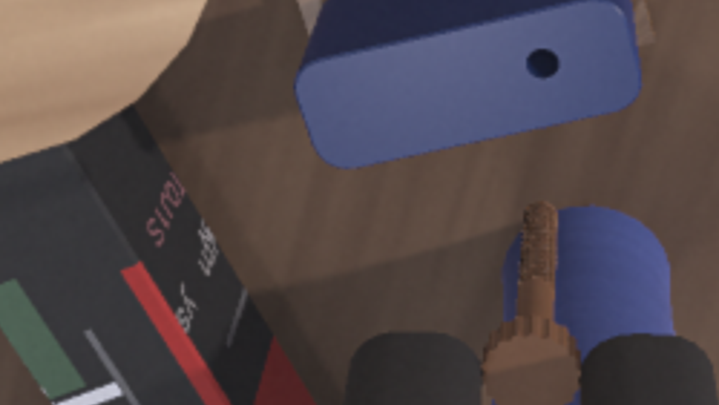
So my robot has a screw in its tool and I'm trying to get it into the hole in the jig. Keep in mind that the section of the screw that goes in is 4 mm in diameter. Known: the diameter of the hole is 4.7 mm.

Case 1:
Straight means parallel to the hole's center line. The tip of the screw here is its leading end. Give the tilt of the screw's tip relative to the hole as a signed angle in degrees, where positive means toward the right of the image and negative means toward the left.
+1.6°
